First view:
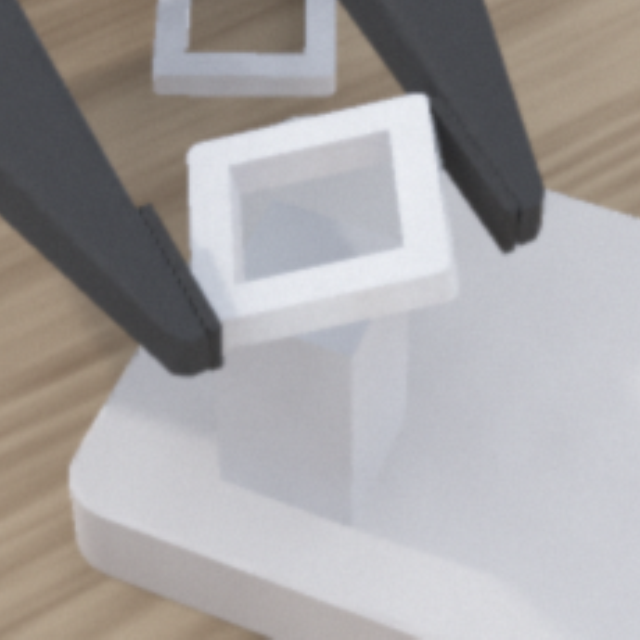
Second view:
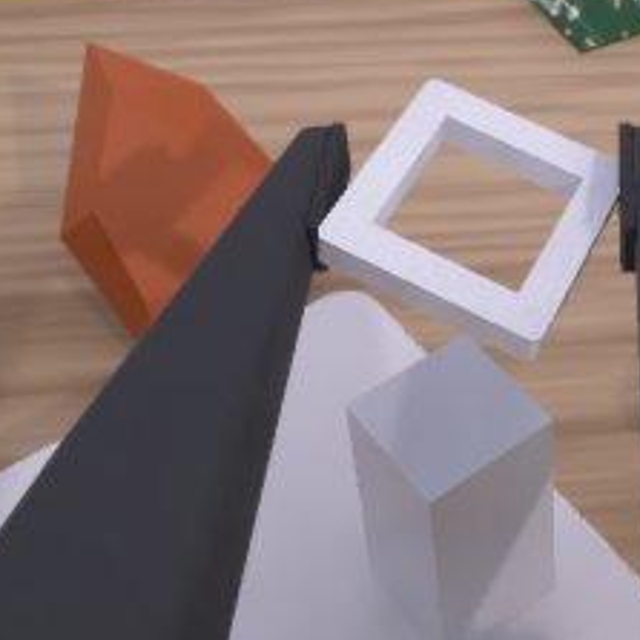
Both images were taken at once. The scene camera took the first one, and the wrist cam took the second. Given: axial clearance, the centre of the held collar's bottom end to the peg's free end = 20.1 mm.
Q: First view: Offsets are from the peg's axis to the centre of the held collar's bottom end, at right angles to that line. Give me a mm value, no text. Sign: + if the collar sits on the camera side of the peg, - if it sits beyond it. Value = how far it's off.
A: 10.5
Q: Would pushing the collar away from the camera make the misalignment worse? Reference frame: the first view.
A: No
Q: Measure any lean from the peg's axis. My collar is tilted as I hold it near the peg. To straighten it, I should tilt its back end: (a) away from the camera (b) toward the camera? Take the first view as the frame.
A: b
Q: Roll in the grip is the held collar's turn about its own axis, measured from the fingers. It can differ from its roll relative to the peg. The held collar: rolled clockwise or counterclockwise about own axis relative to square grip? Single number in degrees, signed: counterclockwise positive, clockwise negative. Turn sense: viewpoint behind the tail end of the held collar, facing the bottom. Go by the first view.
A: -23.2
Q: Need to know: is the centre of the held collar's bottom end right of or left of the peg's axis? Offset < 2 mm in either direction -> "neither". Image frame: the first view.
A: neither
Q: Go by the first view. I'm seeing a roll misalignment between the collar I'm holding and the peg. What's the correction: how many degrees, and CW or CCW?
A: 27.7° CW
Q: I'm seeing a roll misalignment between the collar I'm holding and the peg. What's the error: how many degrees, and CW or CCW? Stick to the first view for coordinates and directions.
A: 27.7° CCW
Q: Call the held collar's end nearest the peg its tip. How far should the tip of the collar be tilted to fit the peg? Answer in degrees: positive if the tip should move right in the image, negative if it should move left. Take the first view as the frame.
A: -13.8°
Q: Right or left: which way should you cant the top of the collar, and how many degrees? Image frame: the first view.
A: Right, 13.8 degrees
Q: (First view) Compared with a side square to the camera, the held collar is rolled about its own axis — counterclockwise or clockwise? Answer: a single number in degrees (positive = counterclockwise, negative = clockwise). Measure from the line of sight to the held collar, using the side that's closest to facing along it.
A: -10.3
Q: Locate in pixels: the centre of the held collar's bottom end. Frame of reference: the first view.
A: [324, 235]
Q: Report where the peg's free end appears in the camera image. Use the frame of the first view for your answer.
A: [311, 275]
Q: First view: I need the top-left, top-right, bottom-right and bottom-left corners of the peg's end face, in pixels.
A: [273, 198], [411, 244], [352, 357], [210, 307]
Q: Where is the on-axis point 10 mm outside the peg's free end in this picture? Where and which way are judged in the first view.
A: [311, 219]
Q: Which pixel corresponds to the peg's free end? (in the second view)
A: [448, 412]
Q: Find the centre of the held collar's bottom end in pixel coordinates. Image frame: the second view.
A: [475, 224]
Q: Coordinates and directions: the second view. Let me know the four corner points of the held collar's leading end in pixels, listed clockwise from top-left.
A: [427, 101], [624, 192], [531, 367], [311, 259]
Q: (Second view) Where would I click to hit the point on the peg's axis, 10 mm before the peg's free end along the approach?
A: [443, 353]
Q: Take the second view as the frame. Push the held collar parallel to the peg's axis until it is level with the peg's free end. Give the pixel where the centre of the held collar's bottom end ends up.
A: [482, 345]
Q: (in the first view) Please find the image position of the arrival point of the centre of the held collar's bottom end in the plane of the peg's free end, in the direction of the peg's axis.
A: [325, 351]
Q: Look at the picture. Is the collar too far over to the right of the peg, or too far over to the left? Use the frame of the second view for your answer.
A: right
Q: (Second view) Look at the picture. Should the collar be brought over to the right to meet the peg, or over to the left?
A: left
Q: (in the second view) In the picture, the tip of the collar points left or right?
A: left
